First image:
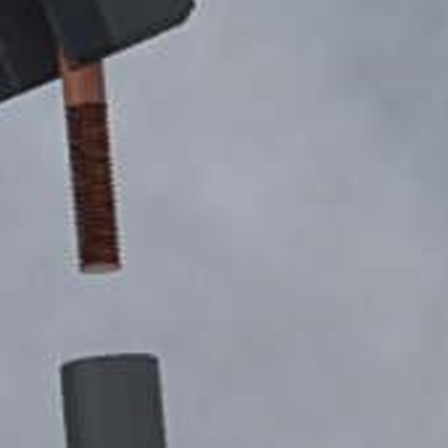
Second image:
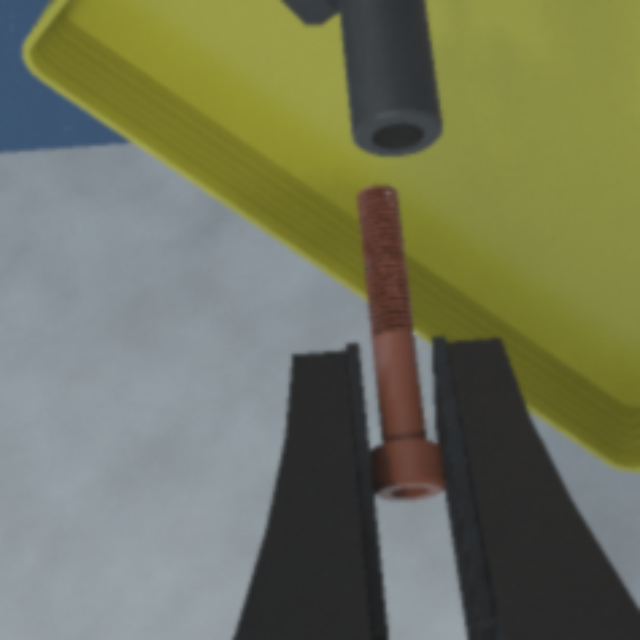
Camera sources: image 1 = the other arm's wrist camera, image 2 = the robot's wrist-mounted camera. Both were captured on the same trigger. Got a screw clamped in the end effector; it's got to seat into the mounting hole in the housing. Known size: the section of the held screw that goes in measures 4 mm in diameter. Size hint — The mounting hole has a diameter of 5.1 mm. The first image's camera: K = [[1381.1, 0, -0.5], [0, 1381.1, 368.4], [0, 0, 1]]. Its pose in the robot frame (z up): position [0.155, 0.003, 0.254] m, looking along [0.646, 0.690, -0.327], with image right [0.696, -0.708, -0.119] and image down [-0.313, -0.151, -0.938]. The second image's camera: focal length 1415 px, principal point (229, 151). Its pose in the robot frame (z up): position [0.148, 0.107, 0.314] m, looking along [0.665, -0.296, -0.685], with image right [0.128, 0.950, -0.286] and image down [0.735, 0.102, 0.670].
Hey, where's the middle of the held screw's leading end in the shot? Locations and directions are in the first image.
(100, 270)
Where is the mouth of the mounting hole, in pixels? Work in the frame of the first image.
(108, 359)
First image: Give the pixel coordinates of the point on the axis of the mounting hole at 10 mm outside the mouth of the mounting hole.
(98, 249)
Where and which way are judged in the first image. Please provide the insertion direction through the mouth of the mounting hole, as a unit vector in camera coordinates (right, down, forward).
[0.08, 0.99, -0.10]
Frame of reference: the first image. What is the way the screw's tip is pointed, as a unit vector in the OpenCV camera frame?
[0.08, 0.99, -0.10]
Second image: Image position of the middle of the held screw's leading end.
(377, 193)
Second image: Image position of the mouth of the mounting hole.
(398, 136)
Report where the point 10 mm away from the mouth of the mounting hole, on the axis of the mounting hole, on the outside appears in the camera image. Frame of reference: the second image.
(409, 228)
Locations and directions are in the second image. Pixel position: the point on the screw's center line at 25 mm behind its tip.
(405, 453)
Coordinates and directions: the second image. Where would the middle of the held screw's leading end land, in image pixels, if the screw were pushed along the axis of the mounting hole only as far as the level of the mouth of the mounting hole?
(369, 125)
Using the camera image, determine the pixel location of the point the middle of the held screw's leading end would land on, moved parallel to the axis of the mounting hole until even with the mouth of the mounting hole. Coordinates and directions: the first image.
(108, 355)
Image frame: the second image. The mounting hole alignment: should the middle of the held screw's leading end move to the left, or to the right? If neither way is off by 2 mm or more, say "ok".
Right
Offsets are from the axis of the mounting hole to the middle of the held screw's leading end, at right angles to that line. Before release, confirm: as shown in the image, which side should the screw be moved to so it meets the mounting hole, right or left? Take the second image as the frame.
Right
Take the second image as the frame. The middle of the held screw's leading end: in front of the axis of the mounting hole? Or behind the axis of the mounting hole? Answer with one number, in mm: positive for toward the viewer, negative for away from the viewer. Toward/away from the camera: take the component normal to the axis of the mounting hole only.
3
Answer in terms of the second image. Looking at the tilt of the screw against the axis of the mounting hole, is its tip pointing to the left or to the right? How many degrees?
0°
